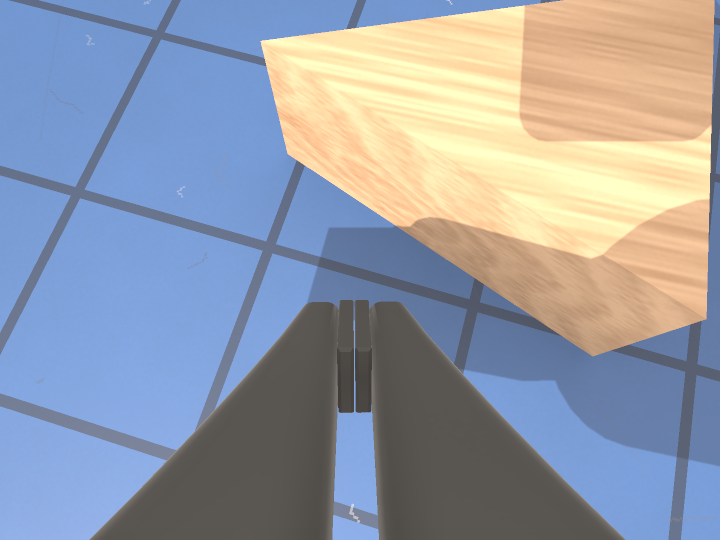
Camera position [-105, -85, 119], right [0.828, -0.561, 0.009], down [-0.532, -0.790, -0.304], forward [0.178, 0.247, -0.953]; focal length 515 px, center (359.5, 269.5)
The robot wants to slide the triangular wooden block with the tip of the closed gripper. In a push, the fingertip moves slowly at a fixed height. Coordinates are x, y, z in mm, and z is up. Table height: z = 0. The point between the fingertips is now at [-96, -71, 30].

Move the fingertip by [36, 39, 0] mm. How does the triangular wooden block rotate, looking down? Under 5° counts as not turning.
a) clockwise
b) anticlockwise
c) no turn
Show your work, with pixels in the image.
The push goes from [354, 328] to [391, 78].
In the image, it goes mostly up.
The center of mass is at [521, 157]. Projected to the push's height, it's at [536, 132].
The push's line passes left of the center of mass.
Pushing up, left of the center of mass, turns it clockwise.
Answer: a

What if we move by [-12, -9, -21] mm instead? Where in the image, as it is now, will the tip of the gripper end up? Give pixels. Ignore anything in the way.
[329, 417]

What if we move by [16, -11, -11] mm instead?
[450, 340]

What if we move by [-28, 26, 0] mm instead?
[144, 296]
